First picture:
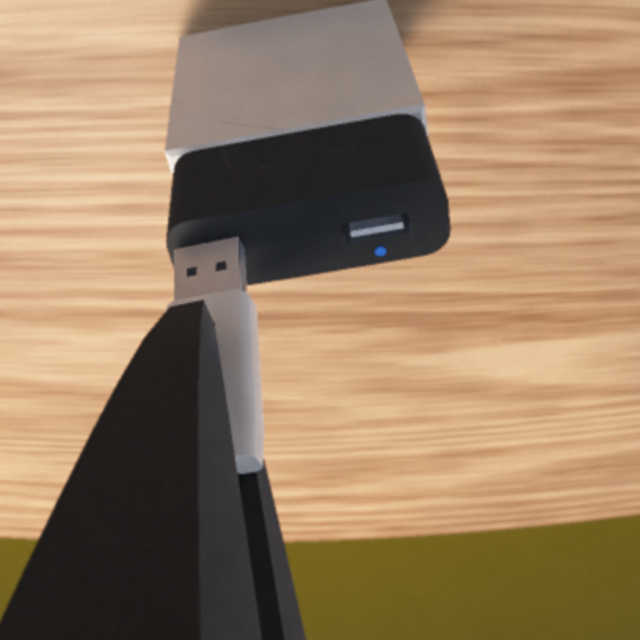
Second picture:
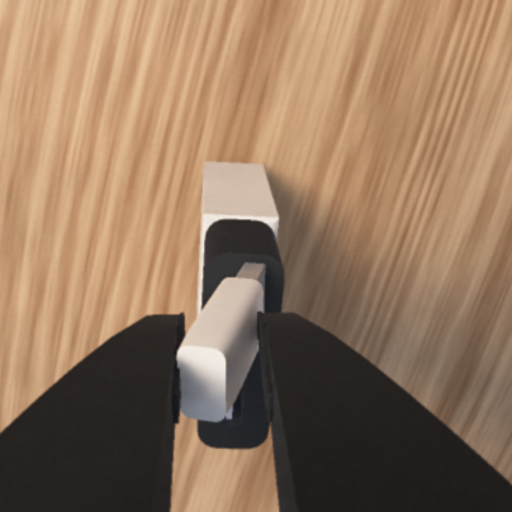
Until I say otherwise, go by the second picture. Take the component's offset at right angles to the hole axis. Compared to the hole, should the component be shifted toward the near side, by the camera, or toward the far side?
Toward the far side, 29 mm.
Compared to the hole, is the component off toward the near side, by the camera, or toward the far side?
Toward the near side, 29 mm.
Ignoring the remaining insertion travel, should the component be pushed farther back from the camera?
Yes.
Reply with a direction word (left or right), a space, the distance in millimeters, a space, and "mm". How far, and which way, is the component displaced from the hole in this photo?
right 7 mm
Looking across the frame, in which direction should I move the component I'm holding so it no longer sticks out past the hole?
To the left.
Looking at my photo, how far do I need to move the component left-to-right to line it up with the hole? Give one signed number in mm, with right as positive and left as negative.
-7 mm
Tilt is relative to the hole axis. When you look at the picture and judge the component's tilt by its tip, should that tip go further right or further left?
The tip should go further left.
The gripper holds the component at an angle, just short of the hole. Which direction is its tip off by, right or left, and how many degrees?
Right, 15 degrees
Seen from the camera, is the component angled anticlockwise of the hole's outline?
Yes
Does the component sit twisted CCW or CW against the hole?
It sits twisted 4° CCW.
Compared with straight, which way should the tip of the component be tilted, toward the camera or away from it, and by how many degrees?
Toward the camera, 3°
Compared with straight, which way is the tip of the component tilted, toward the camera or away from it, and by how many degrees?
Away from the camera, 3°
